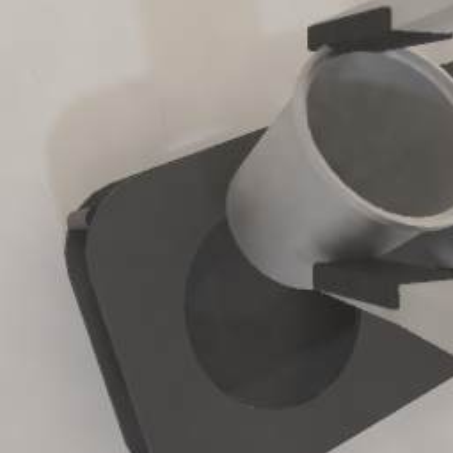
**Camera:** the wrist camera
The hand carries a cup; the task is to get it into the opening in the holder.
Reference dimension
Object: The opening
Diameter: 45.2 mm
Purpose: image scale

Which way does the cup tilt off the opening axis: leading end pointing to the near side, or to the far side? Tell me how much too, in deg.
far side, 3 degrees

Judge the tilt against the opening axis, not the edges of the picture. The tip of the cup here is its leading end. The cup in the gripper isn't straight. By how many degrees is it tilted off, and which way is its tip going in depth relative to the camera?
3°, tip away from the camera

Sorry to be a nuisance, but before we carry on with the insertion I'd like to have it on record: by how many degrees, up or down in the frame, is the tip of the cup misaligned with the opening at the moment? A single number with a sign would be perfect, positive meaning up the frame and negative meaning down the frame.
-20°

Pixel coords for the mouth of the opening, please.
(277, 303)

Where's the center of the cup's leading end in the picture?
(294, 217)

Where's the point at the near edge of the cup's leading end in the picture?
(227, 217)

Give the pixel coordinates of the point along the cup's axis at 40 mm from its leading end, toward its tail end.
(393, 128)

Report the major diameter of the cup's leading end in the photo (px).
150 px

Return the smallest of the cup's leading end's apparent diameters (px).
119 px

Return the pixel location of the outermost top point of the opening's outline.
(275, 201)

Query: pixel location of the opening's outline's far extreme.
(361, 301)

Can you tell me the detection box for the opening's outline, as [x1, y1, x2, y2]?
[184, 201, 361, 410]

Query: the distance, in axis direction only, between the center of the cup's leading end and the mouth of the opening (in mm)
8.9 mm

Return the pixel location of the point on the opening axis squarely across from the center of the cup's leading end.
(298, 305)

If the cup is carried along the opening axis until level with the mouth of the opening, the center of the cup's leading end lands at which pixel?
(274, 219)
